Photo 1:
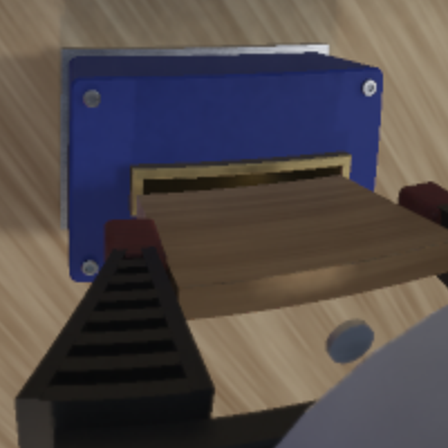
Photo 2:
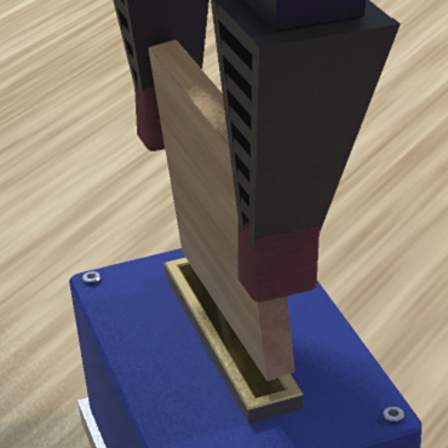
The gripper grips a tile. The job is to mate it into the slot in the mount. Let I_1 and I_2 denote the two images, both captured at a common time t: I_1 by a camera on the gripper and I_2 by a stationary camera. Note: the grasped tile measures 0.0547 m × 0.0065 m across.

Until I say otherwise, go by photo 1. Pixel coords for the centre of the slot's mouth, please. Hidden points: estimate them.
(246, 187)
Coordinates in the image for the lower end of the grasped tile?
(243, 198)
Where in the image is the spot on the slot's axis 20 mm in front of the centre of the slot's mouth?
(271, 214)
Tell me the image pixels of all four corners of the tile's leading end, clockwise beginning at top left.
(136, 194), (340, 174), (339, 198), (136, 219)
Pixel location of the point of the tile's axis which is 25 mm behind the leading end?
(276, 229)
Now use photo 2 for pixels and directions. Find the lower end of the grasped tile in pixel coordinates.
(234, 308)
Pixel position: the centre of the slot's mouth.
(228, 322)
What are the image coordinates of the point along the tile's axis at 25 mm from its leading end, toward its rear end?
(222, 218)
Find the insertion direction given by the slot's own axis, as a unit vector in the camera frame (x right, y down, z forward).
[0.06, 0.77, 0.64]
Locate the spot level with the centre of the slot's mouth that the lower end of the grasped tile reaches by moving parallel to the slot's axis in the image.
(235, 328)
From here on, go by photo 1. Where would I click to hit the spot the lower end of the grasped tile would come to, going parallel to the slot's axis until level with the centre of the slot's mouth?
(237, 191)
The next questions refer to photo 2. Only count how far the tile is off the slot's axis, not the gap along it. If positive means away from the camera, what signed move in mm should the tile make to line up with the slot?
+2.2 mm
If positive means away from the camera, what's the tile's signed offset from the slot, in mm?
-2.2 mm
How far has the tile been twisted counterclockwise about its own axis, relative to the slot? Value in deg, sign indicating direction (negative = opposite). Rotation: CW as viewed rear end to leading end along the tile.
+2
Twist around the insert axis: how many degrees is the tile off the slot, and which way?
2°, counterclockwise
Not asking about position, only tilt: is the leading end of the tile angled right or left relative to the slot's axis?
right
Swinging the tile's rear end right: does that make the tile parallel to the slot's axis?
yes
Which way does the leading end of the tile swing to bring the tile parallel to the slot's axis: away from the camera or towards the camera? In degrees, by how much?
1° towards
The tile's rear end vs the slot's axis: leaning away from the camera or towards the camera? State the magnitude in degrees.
1° towards
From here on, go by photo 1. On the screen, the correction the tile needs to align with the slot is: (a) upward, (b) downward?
(a) upward
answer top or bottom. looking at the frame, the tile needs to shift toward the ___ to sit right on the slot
top
